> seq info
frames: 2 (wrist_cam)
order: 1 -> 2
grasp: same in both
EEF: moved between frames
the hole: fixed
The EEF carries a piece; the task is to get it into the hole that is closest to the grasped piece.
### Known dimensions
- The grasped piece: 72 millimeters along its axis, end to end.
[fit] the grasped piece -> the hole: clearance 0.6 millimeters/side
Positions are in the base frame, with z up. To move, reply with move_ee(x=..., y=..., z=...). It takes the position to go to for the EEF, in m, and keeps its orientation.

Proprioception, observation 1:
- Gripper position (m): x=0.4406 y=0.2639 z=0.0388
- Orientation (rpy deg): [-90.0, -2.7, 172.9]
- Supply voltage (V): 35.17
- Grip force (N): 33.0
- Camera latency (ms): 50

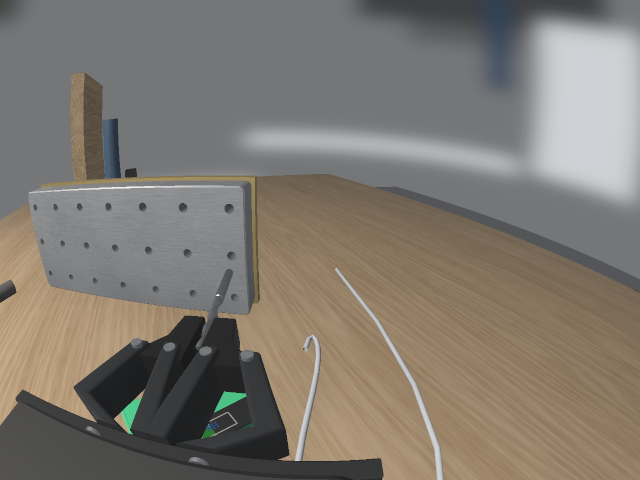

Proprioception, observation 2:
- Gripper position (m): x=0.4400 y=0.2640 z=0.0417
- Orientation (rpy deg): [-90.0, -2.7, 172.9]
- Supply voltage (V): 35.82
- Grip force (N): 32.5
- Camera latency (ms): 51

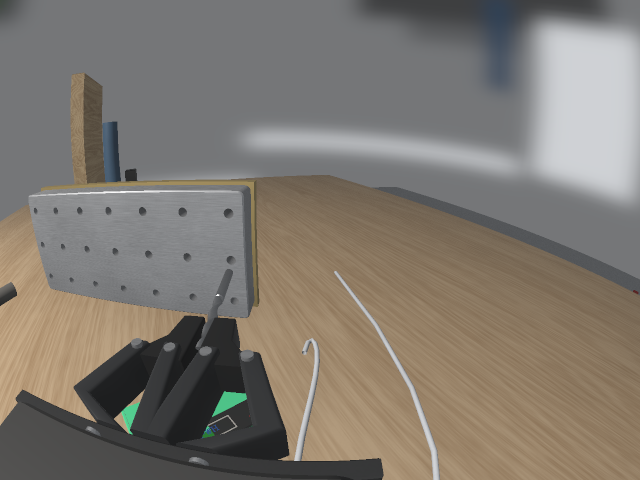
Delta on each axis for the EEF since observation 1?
x=-0.0006 y=0.0001 z=0.0029
